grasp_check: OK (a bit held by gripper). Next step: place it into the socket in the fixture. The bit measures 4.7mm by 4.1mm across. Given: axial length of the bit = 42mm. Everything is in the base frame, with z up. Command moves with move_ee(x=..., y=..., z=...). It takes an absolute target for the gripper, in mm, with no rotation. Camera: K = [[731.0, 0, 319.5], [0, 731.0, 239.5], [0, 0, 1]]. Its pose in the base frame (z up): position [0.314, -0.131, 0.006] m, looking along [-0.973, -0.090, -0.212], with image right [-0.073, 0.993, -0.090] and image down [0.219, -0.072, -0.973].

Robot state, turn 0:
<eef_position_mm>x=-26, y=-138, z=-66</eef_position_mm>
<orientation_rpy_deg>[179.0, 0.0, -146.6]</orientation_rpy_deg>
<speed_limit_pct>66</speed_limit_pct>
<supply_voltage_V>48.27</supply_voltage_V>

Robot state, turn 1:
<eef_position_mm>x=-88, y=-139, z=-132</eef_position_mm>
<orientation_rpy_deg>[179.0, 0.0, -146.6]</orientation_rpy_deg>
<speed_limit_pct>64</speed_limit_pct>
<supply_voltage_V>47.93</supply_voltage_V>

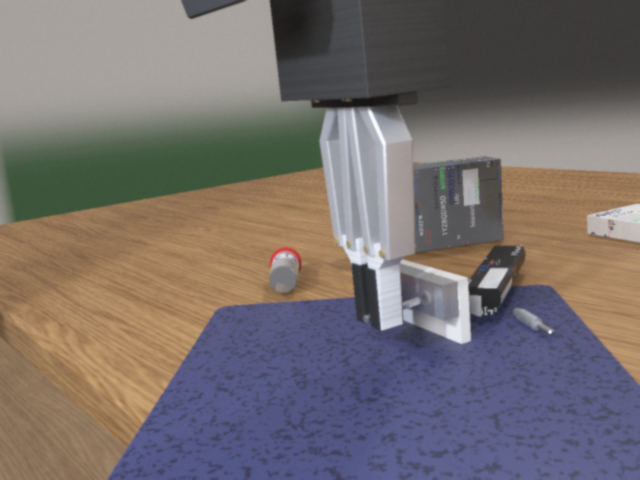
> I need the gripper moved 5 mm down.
move_ee(x=-88, y=-139, z=-137)
